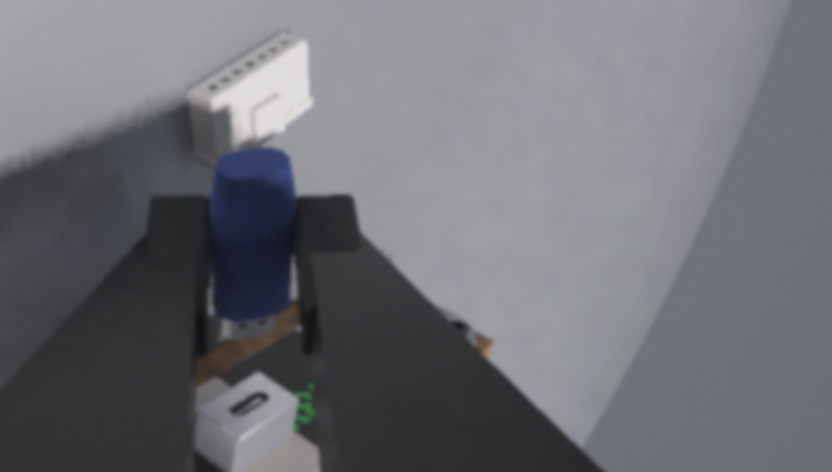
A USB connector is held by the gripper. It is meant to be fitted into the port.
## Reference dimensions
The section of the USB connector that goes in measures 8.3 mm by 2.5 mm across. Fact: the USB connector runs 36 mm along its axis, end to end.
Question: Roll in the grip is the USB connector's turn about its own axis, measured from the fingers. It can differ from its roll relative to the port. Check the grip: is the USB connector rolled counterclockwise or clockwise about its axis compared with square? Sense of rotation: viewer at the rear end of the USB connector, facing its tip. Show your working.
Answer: Across its tip, its midline runs from (227, 336) to (273, 327)
Square in the fingers, that would run from (226, 332) to (275, 331)
So it's rolled about 16° counterclockwise
Final answer: Counterclockwise
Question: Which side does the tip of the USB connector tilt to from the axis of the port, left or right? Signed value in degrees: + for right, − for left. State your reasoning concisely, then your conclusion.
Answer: Tip at (250, 332)
30 mm back along its center line: (253, 192)
If it were straight, that would be at (274, 181)
The difference has a component of 19.3 px left
At about 6.64 px/mm, that's 19.3 / 6.64 = 2.9 mm
Its rear end leans asin(2.9 / 30) = 6° that way, so its tip points right
Final answer: 6
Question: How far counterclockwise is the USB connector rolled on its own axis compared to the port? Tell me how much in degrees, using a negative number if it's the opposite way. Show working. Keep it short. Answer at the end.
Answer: Across its tip, its midline runs from (227, 336) to (273, 327)
Matched to the port, that would run from (233, 344) to (267, 320)
So it's rolled about 30° clockwise
Final answer: -30
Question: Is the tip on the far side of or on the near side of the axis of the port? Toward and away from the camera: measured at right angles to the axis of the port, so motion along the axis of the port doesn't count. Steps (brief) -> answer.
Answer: Tip at (250, 332), port at (249, 403)
Gap along the axis ≈ 15.4 mm
Pushed straight in, it lands at (240, 396)
Its miss has a component of 5.7 px to the far side
Scale that way ≈ 3.73 px/mm
Offset = 5.7 / 3.73 = 1.5 mm
Final answer: Far side
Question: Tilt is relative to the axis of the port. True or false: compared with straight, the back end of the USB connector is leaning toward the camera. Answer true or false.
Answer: true
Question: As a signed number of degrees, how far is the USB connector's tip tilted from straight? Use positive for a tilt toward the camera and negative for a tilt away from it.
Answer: -8°
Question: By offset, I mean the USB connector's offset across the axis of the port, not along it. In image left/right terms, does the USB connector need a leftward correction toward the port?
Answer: No
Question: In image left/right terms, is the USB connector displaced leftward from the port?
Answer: Yes
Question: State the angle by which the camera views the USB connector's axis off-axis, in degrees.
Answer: 44°
